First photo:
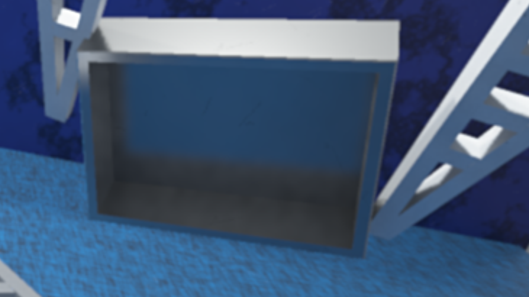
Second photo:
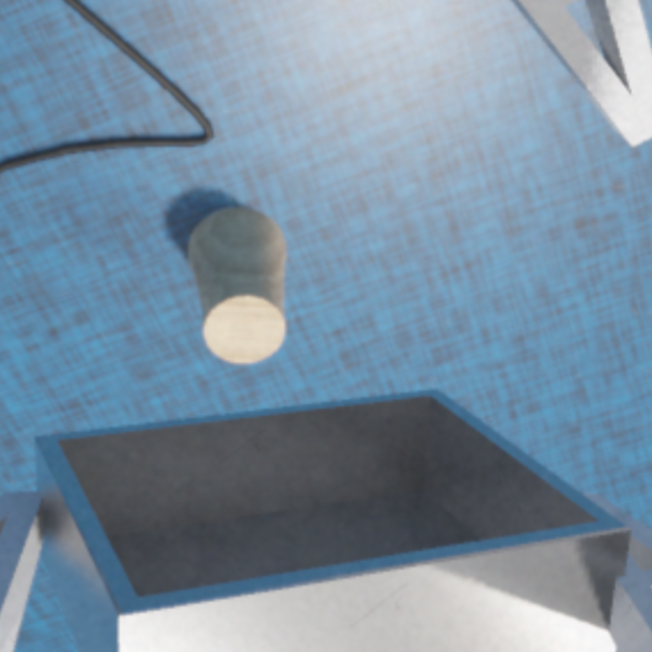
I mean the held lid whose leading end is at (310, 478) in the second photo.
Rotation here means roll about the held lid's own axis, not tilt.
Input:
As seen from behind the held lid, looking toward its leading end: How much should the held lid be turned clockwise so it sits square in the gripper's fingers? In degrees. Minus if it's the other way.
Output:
-18
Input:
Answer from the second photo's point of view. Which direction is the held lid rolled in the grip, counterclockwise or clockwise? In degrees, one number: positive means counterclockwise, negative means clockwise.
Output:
+18
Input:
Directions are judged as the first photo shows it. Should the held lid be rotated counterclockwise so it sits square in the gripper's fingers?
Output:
No
